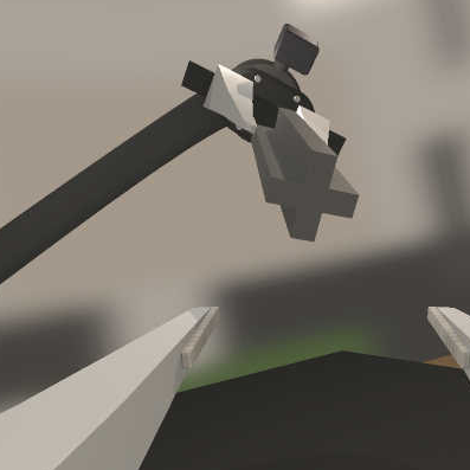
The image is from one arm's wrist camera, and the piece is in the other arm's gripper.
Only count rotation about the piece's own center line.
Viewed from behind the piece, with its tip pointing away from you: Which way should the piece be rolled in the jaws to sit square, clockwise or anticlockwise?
Anticlockwise
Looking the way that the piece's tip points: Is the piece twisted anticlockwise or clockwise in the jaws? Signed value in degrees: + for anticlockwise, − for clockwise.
-12
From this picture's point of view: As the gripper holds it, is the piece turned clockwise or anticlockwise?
Anticlockwise
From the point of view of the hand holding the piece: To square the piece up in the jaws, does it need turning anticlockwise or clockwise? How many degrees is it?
Anticlockwise, 12°
